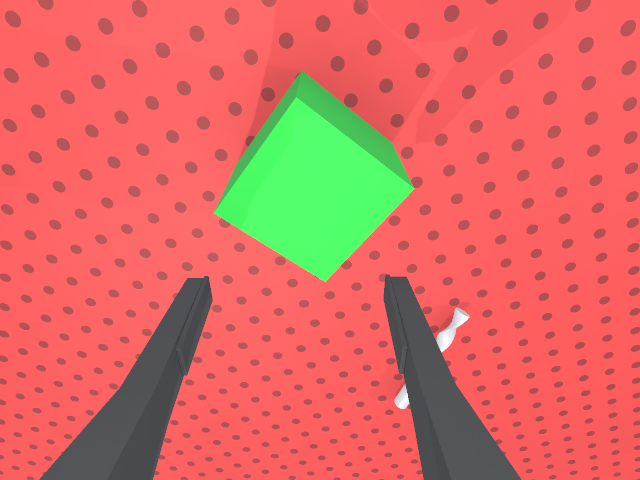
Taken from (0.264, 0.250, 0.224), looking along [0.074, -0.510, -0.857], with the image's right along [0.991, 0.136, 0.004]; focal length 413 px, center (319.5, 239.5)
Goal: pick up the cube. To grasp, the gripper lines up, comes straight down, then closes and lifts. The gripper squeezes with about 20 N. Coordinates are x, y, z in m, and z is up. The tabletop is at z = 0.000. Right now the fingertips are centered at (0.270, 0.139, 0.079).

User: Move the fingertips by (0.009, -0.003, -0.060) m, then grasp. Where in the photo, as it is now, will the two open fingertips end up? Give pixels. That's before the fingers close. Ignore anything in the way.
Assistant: (250, 229) and (384, 227)

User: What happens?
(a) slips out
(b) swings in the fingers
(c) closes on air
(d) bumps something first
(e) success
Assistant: a

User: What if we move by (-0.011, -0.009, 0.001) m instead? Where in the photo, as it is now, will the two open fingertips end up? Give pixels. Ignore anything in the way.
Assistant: (184, 302) and (354, 301)

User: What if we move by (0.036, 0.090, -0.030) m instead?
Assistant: (319, 70) and (511, 69)

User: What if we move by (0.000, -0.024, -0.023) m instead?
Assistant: (220, 297) and (368, 296)

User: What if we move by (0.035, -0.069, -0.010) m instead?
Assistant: (279, 381) and (417, 380)

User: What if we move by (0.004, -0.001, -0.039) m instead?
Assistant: (235, 243) and (381, 242)

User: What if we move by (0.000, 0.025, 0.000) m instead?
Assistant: (210, 238) and (397, 237)

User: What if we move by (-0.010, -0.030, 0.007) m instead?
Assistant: (186, 346) and (351, 345)

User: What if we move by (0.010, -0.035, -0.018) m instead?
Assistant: (238, 321) and (384, 320)
